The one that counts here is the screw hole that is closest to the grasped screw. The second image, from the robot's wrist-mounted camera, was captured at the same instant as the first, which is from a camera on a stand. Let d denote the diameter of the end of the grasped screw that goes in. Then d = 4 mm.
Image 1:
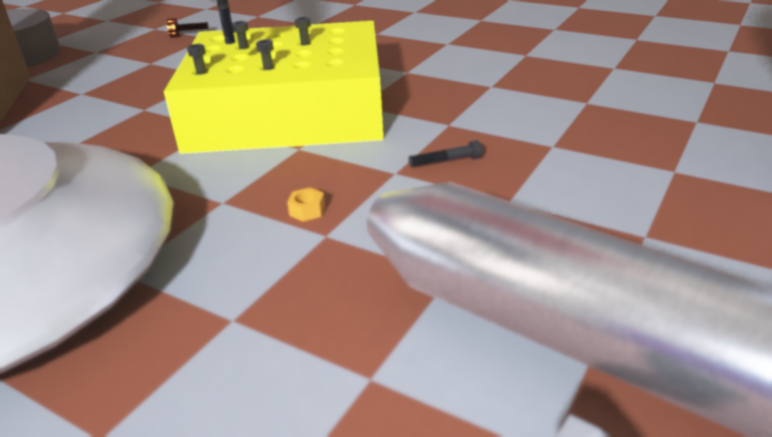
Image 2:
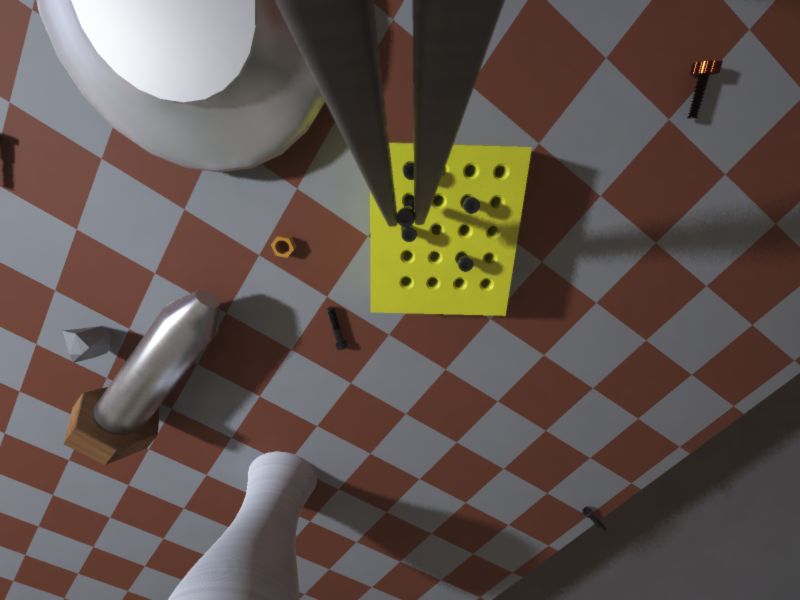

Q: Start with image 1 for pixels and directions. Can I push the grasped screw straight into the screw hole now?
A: No. Swing the grasped screw's rear end 5° further from the camera, pivoting on its tip. Then push it straight in.
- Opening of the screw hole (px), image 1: (234, 69)
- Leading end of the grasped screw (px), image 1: (230, 42)
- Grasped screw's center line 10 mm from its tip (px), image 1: (225, 14)
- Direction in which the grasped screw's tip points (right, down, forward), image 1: [0.03, 0.78, 0.62]
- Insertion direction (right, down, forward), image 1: [0.05, 0.83, 0.56]
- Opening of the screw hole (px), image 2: (409, 200)
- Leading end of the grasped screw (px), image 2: (410, 205)
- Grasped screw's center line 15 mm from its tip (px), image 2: (407, 212)
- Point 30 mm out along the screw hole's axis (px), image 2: (411, 214)
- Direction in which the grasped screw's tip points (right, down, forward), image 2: [0.08, -0.41, 0.91]
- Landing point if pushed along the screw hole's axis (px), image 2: (409, 201)
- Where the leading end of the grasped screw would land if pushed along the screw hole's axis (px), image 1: (235, 69)
